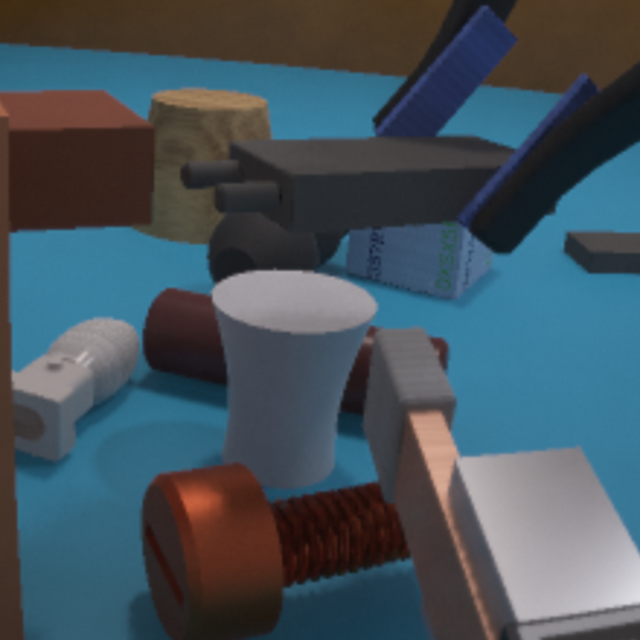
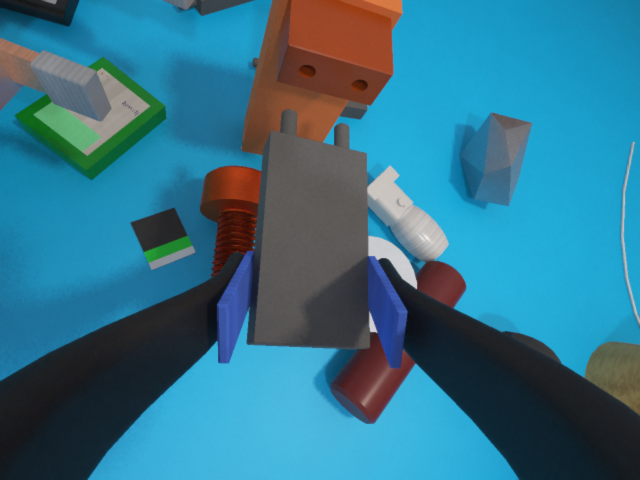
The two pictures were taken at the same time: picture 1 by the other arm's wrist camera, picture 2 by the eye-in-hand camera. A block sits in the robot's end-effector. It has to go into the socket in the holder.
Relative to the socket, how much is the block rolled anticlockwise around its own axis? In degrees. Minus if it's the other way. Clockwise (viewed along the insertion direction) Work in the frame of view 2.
-2

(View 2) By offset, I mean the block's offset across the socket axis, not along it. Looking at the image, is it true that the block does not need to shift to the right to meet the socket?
No

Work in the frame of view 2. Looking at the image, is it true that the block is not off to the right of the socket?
Yes

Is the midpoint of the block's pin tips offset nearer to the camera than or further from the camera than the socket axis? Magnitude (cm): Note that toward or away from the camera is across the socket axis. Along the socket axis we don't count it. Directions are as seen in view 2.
0.5 cm further

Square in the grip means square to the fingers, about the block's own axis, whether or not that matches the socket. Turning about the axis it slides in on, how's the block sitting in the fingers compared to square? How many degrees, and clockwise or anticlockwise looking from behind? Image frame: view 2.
18 degrees clockwise

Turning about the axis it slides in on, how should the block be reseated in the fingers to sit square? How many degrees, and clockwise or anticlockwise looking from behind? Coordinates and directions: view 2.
18 degrees anticlockwise
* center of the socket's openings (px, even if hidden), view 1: x=127, y=151
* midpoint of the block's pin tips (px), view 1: x=199, y=186
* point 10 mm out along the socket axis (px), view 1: x=177, y=150
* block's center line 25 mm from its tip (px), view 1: x=316, y=181
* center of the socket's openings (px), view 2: x=333, y=78
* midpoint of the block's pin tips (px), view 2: x=316, y=120
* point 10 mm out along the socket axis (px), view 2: x=333, y=102
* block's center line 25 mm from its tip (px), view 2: x=314, y=185
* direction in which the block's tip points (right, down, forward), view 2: [0.03, -0.95, 0.32]
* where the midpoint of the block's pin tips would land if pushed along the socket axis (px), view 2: x=317, y=88
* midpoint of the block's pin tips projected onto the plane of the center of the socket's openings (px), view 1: x=131, y=189
